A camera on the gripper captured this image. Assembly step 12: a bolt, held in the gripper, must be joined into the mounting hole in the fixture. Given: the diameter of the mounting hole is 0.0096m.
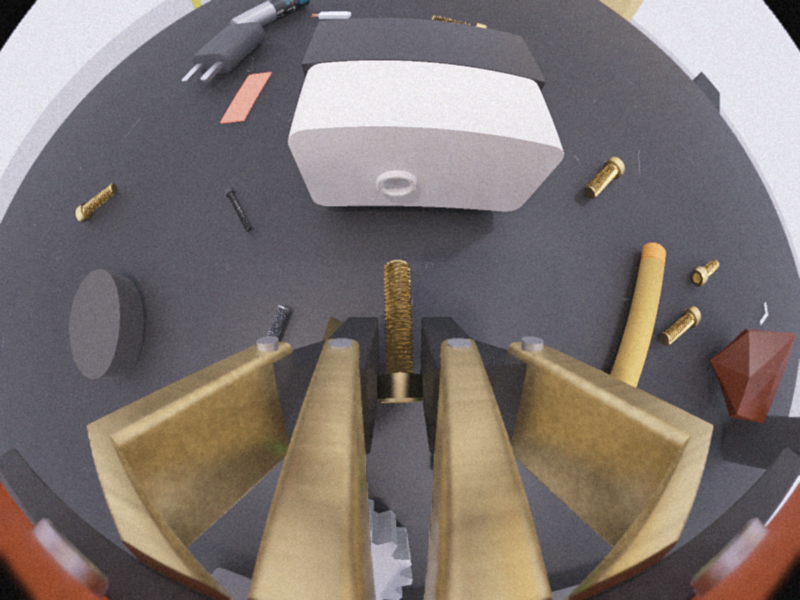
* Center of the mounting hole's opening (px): (396, 187)
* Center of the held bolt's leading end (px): (396, 265)
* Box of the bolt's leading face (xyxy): [384, 259, 409, 271]
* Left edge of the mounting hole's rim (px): (382, 187)
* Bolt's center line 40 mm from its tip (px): (400, 400)
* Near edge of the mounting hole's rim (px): (396, 179)
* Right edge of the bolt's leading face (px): (409, 265)
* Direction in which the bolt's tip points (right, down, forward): [-0.03, -0.93, 0.37]
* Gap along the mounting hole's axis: 29 mm
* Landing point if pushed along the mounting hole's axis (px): (396, 185)
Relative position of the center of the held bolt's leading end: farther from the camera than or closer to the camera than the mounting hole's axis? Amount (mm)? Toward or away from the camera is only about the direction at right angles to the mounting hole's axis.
Closer, 1 mm
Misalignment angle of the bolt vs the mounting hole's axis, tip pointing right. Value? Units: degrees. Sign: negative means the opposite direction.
-1
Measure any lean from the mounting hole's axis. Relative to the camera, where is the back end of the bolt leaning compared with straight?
Toward the camera
